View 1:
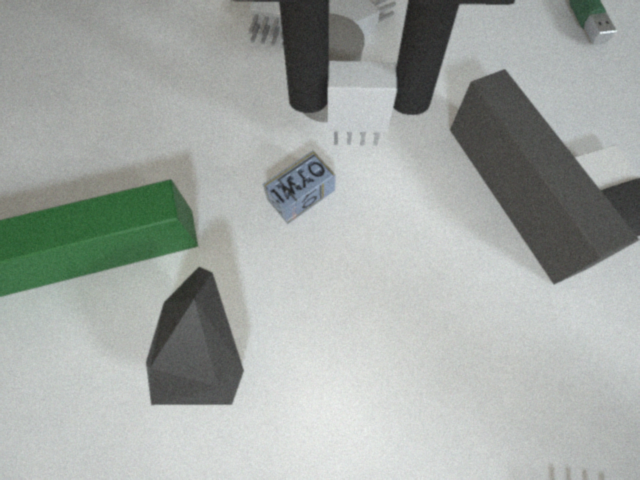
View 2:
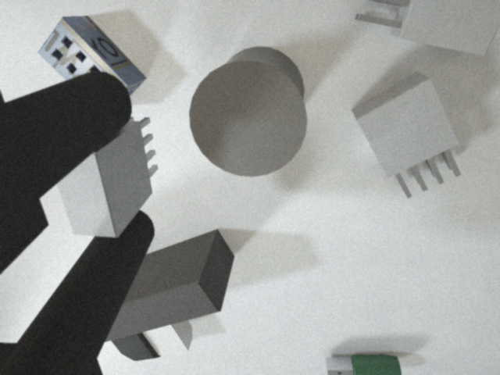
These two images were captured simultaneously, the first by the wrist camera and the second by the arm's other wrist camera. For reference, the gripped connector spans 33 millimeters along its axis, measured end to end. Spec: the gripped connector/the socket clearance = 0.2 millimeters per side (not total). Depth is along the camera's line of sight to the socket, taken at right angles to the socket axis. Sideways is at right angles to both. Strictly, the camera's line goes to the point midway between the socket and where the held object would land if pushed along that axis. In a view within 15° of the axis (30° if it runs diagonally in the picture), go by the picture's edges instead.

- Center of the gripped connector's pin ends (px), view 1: (355, 138)
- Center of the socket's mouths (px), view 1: (299, 178)
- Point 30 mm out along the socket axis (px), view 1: (293, 130)
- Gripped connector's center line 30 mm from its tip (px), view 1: (361, 82)
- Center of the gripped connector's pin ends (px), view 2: (143, 143)
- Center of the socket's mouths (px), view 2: (83, 69)
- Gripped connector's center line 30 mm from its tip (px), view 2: (91, 190)
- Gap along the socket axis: 4 mm
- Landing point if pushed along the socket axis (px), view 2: (148, 139)
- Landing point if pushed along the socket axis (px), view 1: (354, 143)
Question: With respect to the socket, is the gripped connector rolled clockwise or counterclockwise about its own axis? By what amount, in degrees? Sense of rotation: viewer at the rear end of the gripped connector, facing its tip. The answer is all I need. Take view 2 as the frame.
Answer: Clockwise, 41°
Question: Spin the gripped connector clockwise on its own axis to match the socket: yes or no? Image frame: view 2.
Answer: No
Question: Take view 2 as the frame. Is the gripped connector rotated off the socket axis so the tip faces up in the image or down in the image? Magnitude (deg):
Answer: 0°
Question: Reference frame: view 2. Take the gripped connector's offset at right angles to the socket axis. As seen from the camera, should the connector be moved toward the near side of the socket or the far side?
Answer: far
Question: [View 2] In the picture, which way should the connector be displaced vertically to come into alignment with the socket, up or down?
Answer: Up
